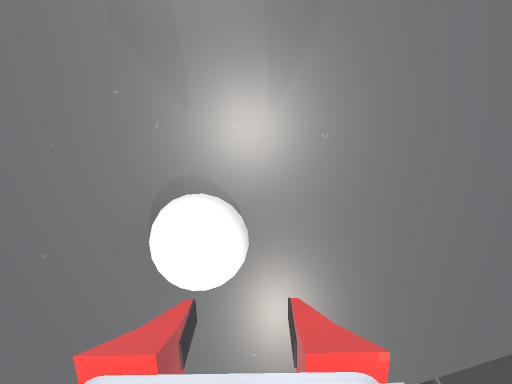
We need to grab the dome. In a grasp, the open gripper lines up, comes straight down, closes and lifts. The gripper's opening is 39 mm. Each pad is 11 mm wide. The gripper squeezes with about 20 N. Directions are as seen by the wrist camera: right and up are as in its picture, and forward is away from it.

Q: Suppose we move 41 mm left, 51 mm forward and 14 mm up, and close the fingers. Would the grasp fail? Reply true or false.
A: true

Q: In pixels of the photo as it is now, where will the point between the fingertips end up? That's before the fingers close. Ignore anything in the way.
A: [175, 253]

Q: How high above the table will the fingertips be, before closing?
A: 33 mm
